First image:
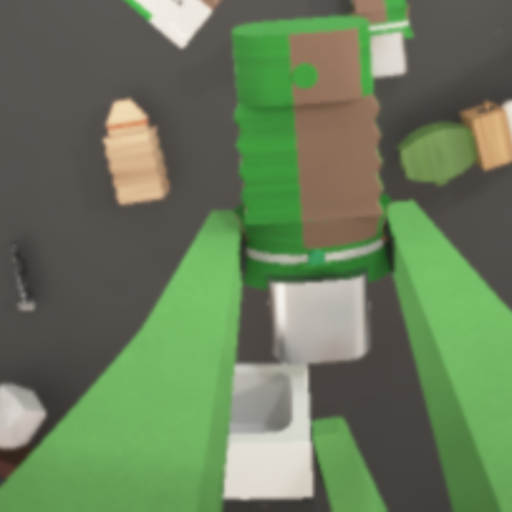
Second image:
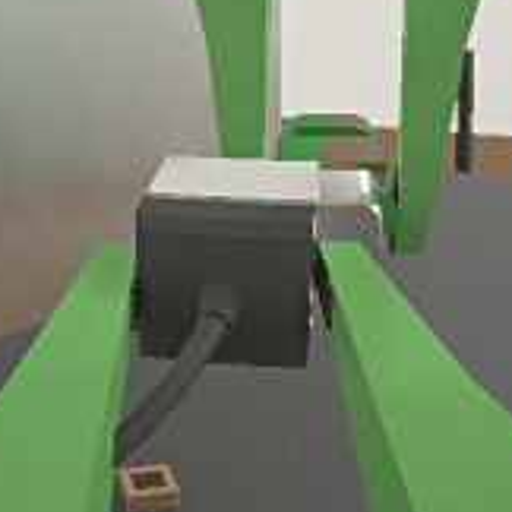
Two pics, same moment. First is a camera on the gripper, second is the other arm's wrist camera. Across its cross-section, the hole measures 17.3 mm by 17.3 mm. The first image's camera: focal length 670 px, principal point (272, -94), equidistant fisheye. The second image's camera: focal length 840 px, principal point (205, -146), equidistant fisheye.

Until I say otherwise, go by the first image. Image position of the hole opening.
(242, 401)

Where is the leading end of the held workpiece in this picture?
(320, 337)

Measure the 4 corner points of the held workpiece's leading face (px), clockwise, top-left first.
(277, 317), (360, 311), (369, 358), (276, 365)

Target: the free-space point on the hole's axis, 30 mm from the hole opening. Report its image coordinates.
(228, 264)

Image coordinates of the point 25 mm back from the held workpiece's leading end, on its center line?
(313, 218)

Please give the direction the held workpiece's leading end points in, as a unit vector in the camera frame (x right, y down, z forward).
[0.07, 1.00, -0.03]

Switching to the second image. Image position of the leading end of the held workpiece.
(331, 248)

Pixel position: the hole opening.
(241, 225)

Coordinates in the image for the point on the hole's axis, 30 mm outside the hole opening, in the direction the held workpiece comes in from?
(258, 159)

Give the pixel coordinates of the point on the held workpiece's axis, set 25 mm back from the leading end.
(329, 195)

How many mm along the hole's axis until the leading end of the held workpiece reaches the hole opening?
8.6 mm

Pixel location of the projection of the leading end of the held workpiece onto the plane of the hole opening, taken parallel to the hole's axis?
(330, 272)

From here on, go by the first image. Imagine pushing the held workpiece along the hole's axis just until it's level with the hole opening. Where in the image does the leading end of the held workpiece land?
(321, 372)

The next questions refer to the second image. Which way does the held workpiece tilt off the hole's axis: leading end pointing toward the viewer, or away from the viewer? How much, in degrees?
2° toward

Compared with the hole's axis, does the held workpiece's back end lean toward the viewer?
no

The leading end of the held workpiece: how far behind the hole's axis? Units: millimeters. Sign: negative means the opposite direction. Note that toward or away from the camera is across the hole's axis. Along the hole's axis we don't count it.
6.6

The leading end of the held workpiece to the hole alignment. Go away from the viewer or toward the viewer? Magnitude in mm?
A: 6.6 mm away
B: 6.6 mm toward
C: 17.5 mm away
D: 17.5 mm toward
B

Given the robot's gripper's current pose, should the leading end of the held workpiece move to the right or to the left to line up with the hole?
left

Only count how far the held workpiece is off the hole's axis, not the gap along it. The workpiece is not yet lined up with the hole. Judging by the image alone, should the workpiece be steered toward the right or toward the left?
Toward the left

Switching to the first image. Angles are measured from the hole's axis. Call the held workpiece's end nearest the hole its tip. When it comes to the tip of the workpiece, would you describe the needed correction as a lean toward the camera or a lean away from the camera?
Away

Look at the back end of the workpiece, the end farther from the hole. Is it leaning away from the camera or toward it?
Away
